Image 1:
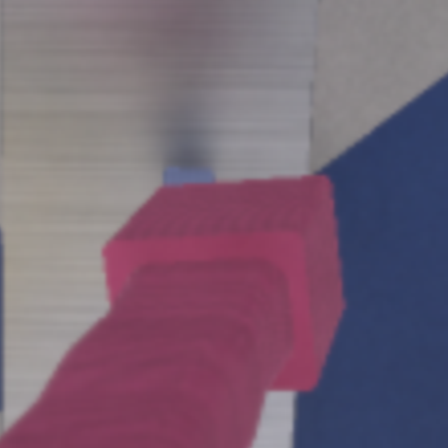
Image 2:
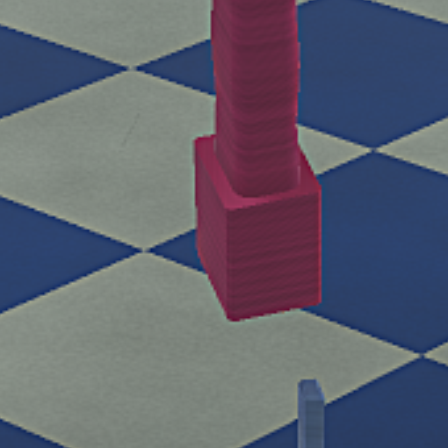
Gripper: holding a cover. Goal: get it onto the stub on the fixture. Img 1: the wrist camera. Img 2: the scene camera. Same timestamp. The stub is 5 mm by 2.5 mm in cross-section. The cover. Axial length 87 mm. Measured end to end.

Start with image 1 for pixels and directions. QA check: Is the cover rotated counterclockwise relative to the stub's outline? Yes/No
Yes
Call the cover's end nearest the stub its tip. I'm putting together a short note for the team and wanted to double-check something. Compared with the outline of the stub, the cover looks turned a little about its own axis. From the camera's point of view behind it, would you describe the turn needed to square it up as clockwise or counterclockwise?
Clockwise
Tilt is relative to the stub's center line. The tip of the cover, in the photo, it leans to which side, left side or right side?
right
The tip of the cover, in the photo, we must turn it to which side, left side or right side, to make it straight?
left
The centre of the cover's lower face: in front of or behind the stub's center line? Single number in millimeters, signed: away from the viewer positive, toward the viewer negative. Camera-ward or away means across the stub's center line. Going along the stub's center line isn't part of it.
-5
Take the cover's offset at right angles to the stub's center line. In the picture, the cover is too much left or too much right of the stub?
Too much right
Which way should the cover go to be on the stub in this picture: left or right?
left
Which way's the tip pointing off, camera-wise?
Away from the camera.
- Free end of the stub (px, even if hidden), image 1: (202, 261)
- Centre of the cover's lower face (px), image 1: (248, 249)
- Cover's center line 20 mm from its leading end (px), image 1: (198, 332)
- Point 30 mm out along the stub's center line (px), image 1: (228, 414)
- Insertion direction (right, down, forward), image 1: [0.06, -0.31, 0.95]
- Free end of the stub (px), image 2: (311, 386)
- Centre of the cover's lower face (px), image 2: (258, 278)
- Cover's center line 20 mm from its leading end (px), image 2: (256, 139)
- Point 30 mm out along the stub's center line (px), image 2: (314, 146)
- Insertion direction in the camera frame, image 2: [-0.01, 0.91, 0.42]
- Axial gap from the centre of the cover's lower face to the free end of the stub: 13 mm
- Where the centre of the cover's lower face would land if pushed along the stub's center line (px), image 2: (258, 379)
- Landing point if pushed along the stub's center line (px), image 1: (235, 197)
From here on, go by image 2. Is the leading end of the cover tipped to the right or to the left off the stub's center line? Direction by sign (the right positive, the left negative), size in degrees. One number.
1
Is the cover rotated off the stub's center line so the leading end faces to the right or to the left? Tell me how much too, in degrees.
Right, 1°
